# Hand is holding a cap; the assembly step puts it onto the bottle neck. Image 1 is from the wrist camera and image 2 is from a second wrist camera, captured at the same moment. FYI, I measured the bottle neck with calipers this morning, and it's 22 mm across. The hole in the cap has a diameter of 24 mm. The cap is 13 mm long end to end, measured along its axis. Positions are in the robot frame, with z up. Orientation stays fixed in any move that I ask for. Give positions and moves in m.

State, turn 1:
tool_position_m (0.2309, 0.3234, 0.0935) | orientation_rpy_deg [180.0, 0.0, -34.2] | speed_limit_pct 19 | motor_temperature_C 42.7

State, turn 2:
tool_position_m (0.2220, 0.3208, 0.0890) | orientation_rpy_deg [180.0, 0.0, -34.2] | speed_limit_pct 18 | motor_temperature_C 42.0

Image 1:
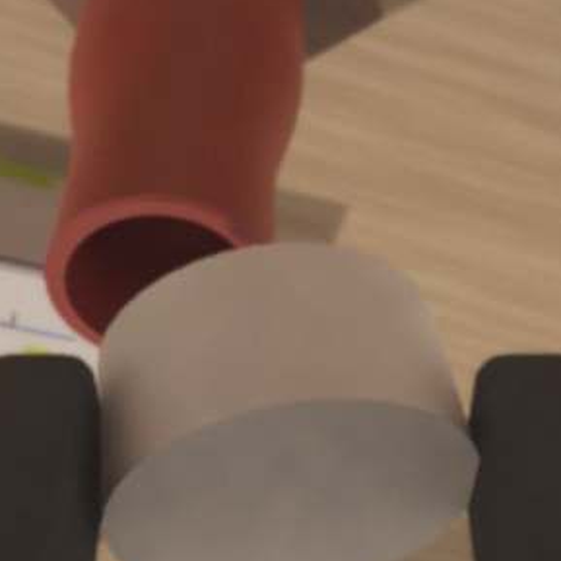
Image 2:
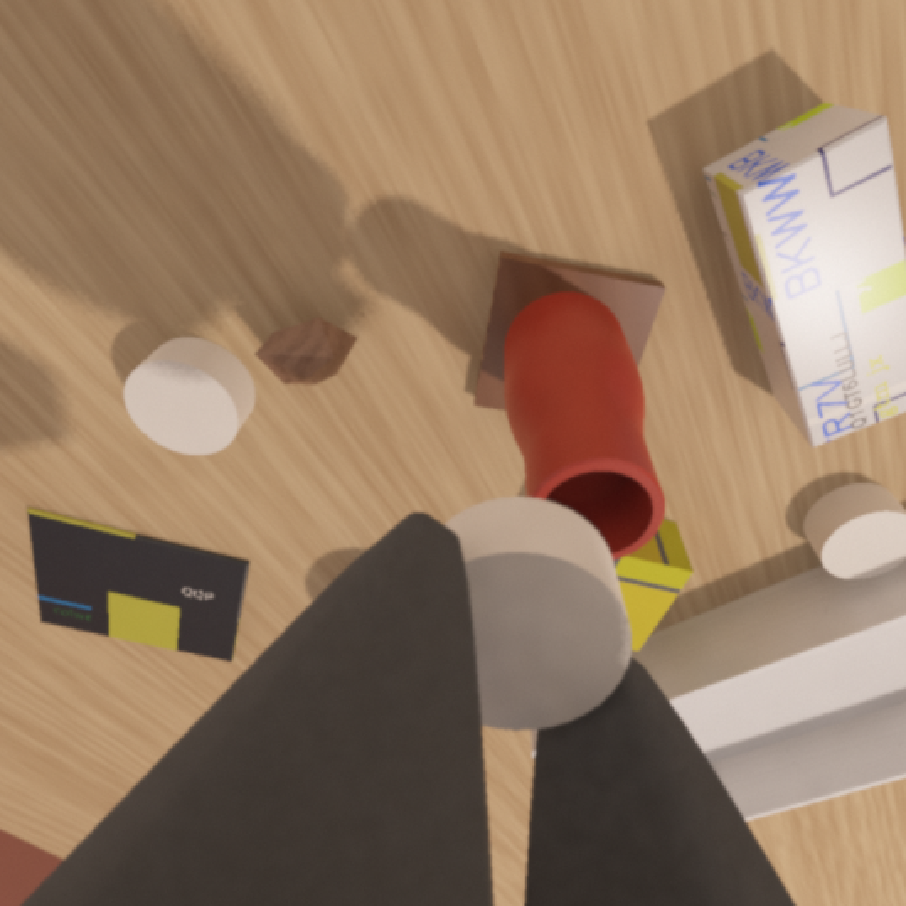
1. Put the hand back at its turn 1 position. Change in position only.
(0.0089, 0.0026, 0.0045)
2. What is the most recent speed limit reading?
18%
